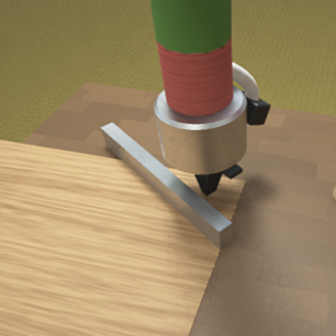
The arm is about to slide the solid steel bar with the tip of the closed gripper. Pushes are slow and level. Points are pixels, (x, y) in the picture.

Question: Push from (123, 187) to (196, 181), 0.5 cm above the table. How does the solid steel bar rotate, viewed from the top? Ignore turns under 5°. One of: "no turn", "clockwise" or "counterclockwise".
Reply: no turn
